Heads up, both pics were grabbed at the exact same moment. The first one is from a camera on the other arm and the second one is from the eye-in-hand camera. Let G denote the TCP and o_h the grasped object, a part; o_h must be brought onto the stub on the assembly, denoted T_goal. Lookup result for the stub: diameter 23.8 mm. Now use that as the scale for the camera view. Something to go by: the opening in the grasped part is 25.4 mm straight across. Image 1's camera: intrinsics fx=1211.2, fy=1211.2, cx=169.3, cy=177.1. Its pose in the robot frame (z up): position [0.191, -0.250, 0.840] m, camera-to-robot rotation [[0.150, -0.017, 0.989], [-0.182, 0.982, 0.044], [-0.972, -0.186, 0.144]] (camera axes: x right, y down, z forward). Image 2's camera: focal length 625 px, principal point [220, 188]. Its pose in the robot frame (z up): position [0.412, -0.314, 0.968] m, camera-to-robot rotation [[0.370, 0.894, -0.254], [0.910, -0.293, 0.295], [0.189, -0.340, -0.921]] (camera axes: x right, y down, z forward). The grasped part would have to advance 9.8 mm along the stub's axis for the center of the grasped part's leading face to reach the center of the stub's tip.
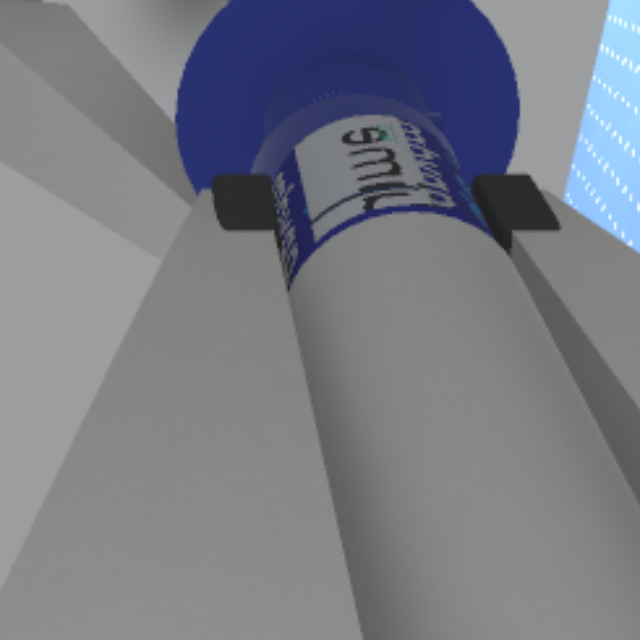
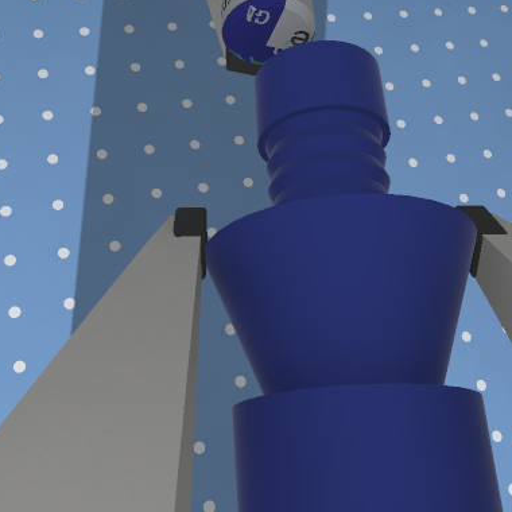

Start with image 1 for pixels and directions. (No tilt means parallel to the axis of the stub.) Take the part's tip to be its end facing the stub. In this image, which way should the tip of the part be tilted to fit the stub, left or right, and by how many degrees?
Right, 4.1 degrees
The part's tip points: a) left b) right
a
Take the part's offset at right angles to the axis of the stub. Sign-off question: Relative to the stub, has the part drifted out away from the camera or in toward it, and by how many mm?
Out away from the camera, 12.7 mm
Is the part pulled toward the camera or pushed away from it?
pushed
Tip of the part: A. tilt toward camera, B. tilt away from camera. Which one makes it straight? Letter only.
B
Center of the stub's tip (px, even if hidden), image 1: [363, 197]
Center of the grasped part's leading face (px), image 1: [361, 249]
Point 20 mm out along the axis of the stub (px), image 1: [342, 133]
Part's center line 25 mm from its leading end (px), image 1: [351, 174]
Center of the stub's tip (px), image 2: [269, 37]
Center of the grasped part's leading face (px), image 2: [316, 81]
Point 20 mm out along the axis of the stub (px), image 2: [274, 98]
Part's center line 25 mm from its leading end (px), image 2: [326, 167]
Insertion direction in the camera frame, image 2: [-0.02, -0.84, 0.54]
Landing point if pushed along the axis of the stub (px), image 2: [312, 52]
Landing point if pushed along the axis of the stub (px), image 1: [372, 286]
